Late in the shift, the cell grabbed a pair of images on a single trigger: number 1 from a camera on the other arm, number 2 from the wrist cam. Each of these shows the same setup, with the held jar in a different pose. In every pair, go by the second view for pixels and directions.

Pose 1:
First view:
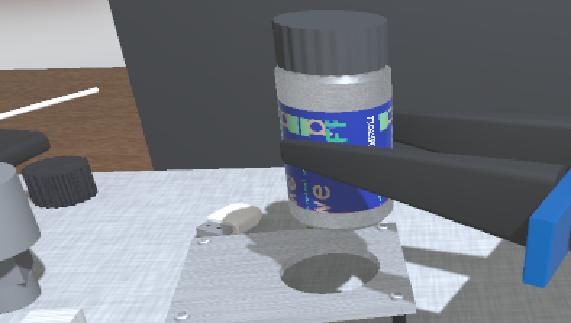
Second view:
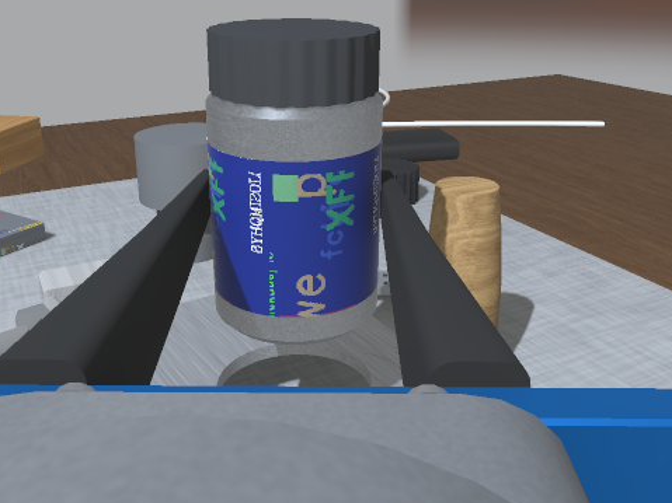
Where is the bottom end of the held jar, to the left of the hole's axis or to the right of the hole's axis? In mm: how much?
0.9 mm right

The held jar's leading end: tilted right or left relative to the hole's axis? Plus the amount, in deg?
0.6° left

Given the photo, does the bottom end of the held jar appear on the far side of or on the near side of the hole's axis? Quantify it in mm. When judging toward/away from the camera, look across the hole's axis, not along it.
7.2 mm to the near side

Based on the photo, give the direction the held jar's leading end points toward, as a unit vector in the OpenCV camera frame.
[-0.01, 0.95, 0.32]

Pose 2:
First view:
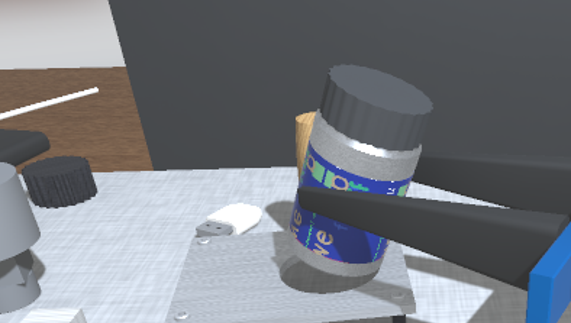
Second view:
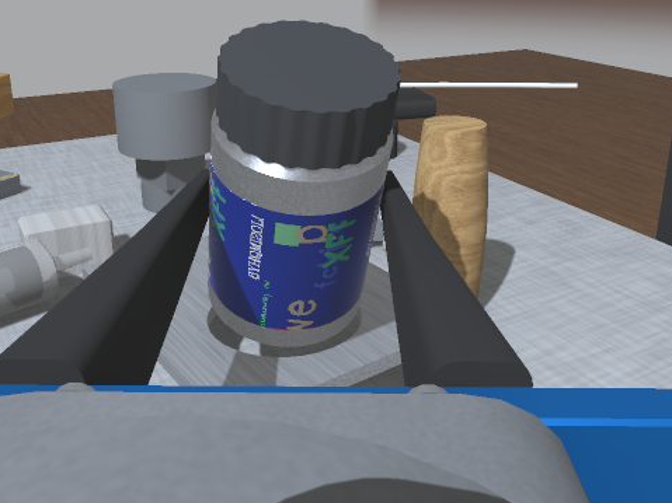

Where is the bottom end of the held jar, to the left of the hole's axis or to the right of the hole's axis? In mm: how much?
0.0 mm

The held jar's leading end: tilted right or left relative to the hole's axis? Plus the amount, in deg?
5.1° left

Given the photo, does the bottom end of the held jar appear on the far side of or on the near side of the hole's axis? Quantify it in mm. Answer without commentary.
2.7 mm to the near side

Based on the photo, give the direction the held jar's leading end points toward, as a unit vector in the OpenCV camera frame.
[-0.12, 0.79, 0.61]

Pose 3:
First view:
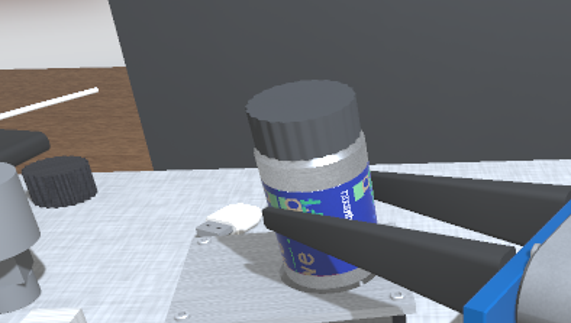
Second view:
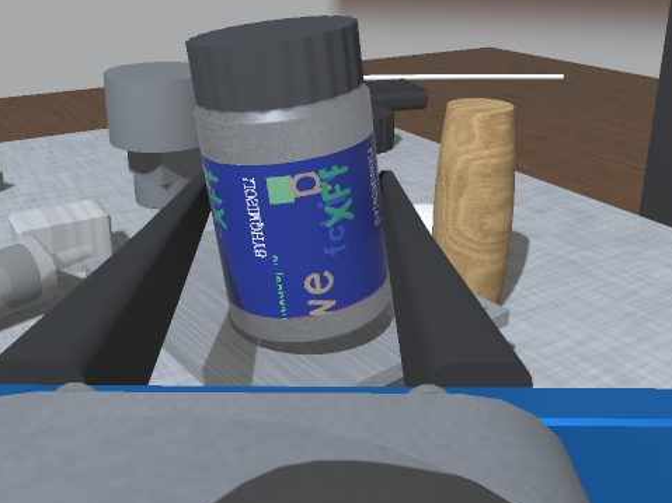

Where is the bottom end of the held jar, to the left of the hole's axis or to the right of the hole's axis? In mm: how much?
0.2 mm right

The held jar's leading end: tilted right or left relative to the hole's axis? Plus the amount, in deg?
7.1° right

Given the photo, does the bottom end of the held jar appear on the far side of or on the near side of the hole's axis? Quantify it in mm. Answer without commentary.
2.2 mm to the near side

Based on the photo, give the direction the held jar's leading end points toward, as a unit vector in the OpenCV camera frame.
[0.12, 0.94, 0.32]

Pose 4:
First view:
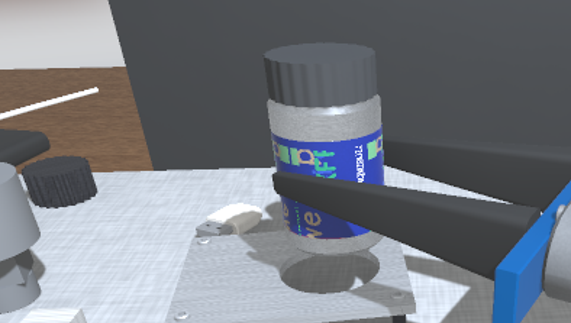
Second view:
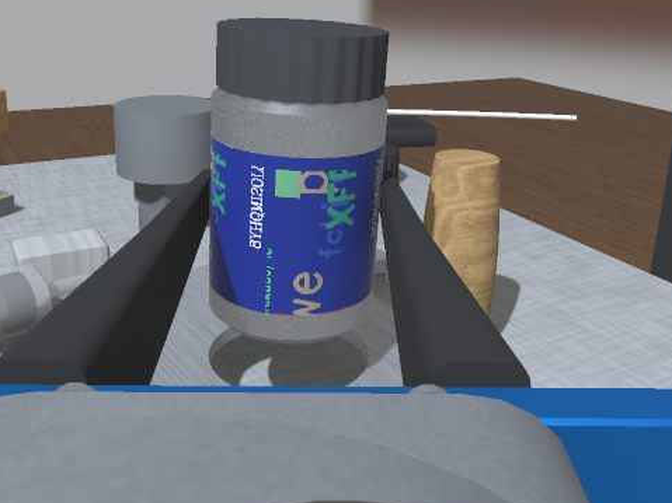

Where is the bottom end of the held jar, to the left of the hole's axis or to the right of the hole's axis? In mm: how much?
0.0 mm

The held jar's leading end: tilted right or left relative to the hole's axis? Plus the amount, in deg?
1.3° left

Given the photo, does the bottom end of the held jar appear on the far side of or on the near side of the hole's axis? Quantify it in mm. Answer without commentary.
4.6 mm to the near side

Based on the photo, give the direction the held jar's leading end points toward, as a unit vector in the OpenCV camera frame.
[-0.06, 0.96, 0.29]

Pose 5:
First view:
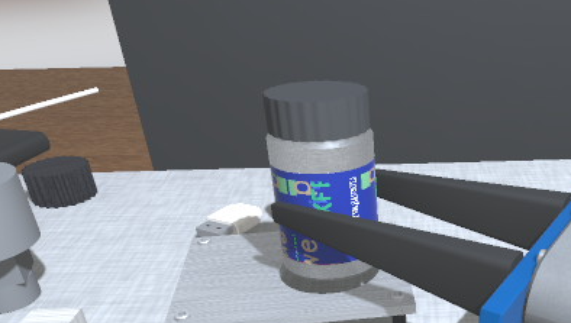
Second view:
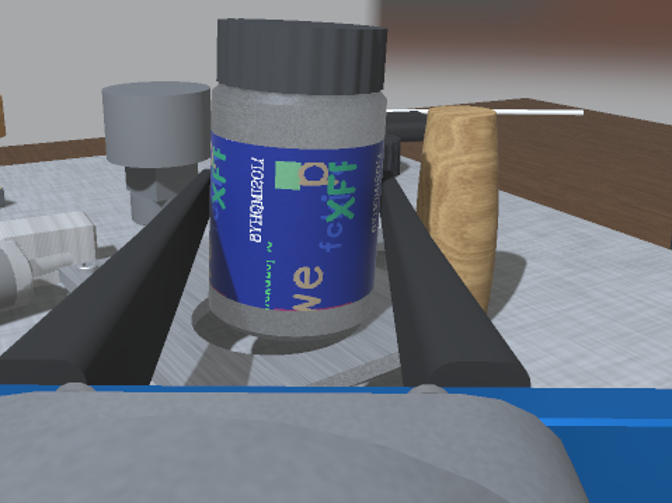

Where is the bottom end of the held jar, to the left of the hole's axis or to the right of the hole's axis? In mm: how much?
2.8 mm right

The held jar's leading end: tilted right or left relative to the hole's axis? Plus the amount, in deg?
2.8° left

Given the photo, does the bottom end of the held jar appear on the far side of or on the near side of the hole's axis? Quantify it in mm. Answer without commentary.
0.3 mm to the far side

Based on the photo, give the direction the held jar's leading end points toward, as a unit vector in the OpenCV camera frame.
[-0.05, 0.97, 0.23]
